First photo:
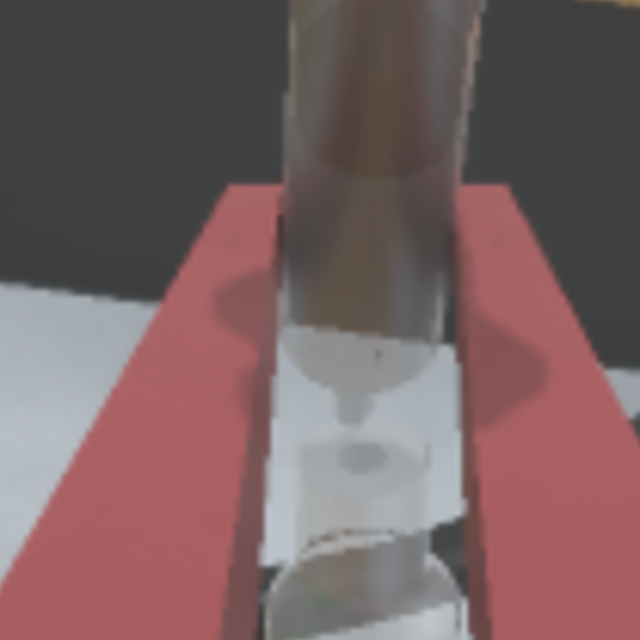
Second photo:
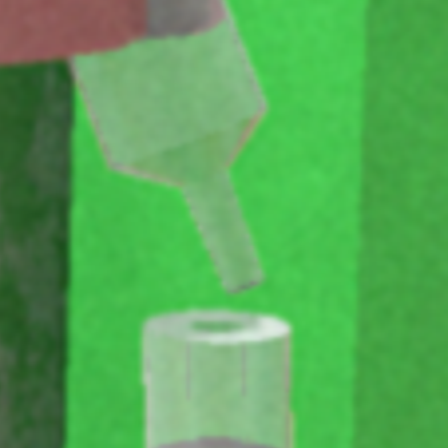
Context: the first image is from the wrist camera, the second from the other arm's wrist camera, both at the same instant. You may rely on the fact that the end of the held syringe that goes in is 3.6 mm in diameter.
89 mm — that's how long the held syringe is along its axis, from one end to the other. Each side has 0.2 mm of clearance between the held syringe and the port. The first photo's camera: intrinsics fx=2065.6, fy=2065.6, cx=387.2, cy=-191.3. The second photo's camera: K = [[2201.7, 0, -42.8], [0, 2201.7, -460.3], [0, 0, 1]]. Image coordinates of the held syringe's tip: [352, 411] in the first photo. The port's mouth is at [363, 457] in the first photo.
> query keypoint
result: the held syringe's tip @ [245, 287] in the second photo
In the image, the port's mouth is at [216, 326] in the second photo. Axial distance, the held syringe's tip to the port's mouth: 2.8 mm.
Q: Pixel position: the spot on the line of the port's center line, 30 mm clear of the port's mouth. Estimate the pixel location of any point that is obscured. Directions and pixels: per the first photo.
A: [361, 105]

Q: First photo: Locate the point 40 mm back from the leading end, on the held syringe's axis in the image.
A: [382, 51]

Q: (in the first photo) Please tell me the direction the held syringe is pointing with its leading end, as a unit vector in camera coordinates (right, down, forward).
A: [-0.06, 0.78, 0.63]

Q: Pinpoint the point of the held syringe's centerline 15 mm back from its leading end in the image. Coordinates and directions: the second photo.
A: [168, 85]

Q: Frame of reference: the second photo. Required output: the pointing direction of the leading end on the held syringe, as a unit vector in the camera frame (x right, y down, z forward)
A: [0.35, 0.90, -0.25]

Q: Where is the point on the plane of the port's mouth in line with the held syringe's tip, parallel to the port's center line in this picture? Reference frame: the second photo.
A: [246, 327]

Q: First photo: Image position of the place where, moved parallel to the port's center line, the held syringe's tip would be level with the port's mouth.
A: [352, 442]

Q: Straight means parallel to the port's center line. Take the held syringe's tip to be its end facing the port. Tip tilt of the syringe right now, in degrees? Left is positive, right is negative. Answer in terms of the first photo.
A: +3°

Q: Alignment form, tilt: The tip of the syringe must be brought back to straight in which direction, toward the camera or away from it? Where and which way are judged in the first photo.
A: The tip must be brought back 21° toward the camera.

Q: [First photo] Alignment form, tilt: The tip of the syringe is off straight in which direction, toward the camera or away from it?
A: The tip is off straight by 21° away from the camera.

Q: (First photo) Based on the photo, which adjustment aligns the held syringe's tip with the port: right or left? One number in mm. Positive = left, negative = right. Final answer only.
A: -0.8

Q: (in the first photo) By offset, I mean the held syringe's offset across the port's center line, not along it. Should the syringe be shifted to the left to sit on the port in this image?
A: No

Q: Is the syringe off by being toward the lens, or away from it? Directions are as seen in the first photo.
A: Away from the lens, 2.0 mm.

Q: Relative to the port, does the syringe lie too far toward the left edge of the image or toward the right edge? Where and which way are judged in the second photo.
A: It lies too far toward the right edge.

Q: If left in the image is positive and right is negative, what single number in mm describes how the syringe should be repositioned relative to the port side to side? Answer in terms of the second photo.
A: +2.1 mm
